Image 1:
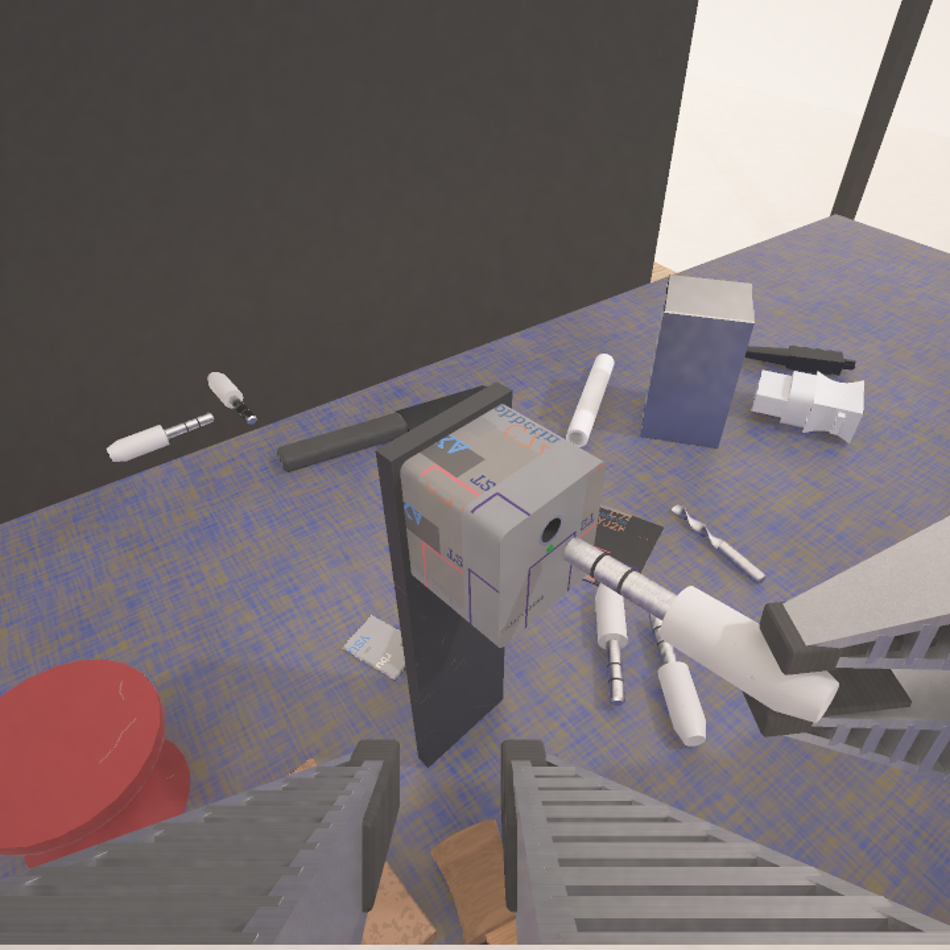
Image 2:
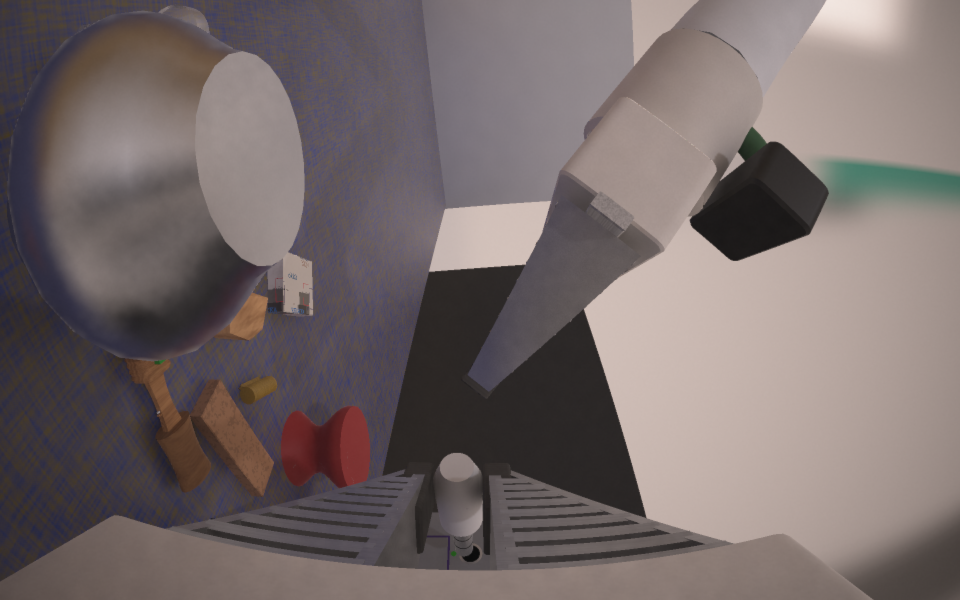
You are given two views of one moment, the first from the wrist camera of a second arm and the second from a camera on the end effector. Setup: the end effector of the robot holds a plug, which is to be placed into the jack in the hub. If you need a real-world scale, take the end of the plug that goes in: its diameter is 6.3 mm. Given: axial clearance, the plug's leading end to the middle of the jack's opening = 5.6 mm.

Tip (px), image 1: [568, 547]
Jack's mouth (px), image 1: [551, 530]
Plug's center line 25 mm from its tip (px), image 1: [657, 600]
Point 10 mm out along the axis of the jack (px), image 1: [583, 552]
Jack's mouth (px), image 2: [470, 553]
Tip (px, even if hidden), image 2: [464, 549]
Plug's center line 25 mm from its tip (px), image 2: [461, 523]
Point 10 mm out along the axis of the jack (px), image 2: [467, 545]
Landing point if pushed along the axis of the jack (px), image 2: [465, 553]
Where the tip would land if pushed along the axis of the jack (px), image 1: [550, 535]
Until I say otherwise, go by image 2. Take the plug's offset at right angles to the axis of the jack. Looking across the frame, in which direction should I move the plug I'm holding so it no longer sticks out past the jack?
To the right.
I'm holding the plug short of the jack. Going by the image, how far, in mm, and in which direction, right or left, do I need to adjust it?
1.7 mm, right
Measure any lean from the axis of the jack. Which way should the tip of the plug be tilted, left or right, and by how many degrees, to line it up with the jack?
Right, 5 degrees
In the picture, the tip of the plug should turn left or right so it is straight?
right
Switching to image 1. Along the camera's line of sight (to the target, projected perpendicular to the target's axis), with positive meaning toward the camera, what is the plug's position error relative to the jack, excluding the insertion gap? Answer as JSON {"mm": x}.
{"mm": -1.4}
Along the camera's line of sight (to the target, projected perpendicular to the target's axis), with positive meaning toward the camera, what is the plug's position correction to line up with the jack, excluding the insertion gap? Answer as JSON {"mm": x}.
{"mm": 1.4}
